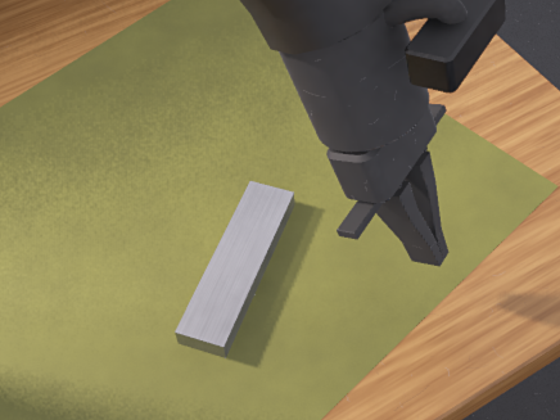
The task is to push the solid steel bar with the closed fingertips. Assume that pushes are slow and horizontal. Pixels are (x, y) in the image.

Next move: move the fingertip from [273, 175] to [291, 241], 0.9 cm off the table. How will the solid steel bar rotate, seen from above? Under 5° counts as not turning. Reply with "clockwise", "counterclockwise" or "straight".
clockwise
